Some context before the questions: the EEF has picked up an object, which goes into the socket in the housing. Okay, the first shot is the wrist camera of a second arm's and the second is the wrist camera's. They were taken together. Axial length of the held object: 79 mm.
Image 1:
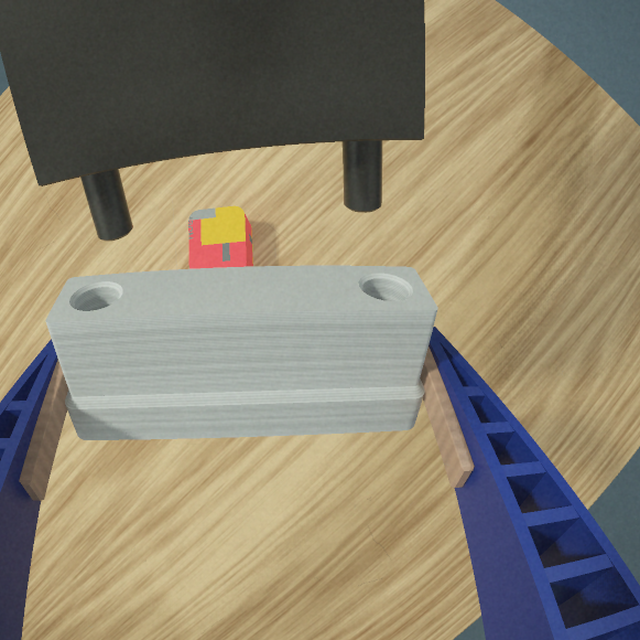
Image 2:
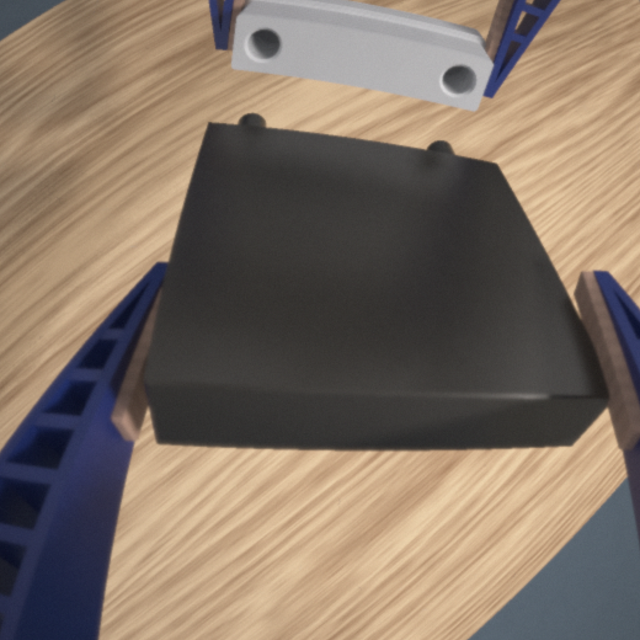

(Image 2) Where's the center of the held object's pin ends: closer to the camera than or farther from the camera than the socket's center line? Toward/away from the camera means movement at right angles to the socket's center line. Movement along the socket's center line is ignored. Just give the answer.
Farther

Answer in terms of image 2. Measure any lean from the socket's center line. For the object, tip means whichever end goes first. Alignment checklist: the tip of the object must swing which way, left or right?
right

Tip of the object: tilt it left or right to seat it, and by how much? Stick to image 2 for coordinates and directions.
Right by 6°

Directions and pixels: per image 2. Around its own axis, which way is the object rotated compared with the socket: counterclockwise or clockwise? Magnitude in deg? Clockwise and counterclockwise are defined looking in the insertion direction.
1° clockwise

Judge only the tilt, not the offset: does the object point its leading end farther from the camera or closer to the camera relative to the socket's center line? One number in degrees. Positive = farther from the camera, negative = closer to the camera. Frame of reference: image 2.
0

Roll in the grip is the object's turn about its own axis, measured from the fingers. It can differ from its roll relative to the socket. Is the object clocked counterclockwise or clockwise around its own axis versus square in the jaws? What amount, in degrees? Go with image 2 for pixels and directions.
13° clockwise

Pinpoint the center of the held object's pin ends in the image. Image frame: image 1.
[236, 216]

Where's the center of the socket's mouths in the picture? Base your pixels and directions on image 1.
[240, 287]

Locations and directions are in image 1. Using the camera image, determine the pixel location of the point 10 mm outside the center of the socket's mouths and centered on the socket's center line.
[238, 227]

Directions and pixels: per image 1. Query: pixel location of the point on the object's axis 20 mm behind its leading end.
[221, 108]

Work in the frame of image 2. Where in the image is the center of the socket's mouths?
[362, 60]

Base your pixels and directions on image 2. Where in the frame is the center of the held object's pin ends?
[348, 136]

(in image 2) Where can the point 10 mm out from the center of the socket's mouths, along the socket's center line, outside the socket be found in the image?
[362, 74]

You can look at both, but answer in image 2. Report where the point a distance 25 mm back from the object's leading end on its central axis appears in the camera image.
[357, 193]

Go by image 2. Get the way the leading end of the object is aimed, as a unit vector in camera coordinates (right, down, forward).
[-0.16, -0.75, 0.64]

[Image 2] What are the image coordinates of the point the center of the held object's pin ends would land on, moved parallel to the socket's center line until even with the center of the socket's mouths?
[348, 128]

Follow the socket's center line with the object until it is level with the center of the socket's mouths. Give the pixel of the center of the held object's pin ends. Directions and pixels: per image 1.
[237, 238]
